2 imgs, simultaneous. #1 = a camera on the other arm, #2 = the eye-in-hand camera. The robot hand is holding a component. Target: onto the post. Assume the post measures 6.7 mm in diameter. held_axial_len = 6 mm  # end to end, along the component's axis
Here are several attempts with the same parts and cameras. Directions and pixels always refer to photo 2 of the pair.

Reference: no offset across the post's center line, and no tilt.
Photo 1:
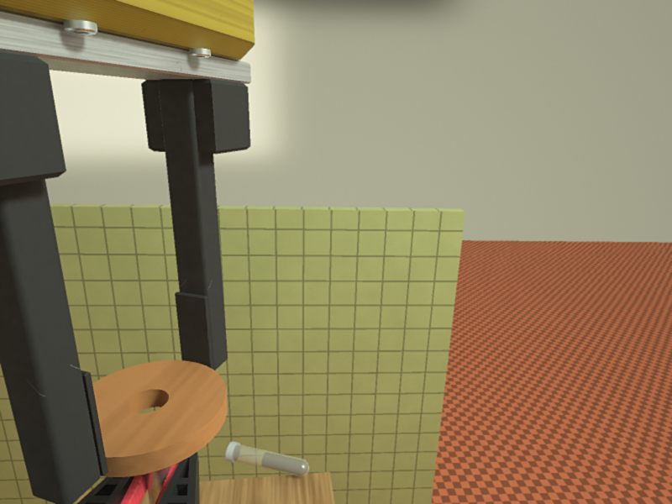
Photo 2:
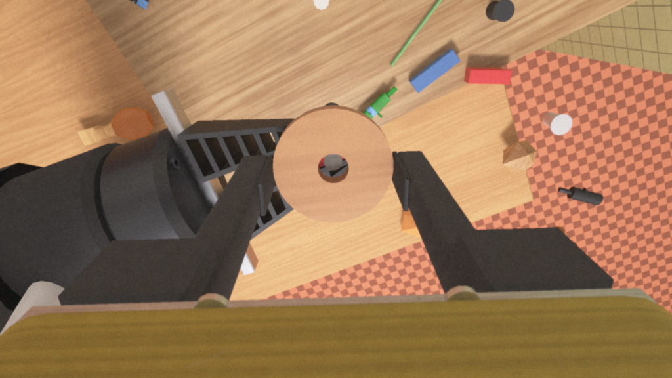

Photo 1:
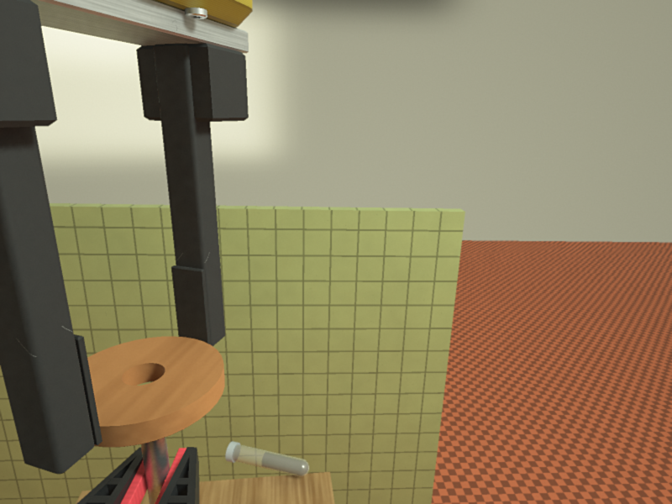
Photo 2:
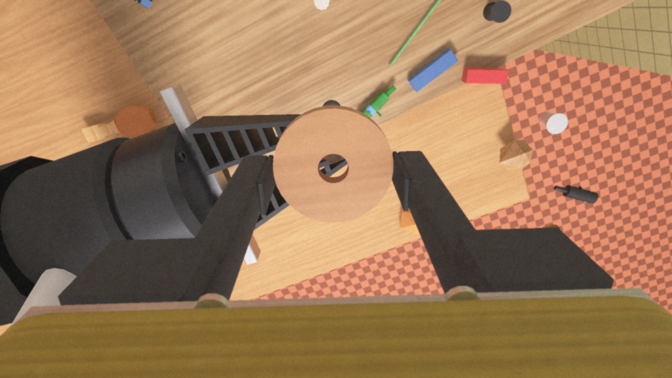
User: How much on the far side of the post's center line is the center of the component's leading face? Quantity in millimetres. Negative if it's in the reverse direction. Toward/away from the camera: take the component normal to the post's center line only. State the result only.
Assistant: -0.2
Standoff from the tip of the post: 10.0 mm

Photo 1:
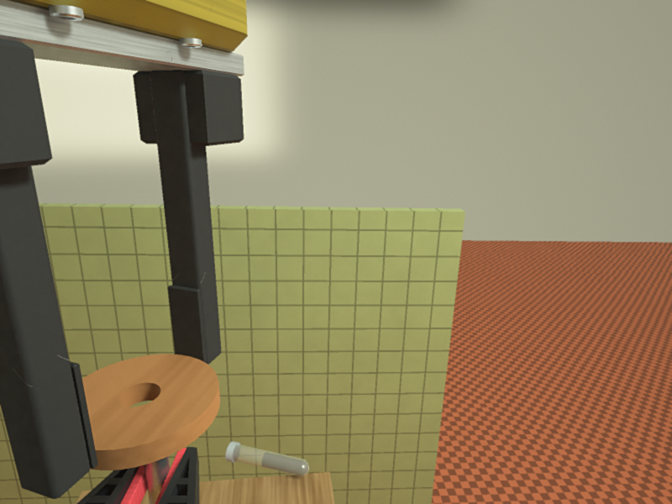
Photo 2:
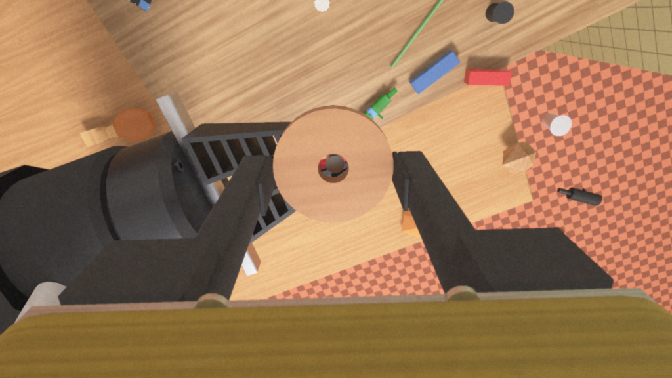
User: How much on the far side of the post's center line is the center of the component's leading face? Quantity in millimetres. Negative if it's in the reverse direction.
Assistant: -1.8
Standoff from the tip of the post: 3.7 mm
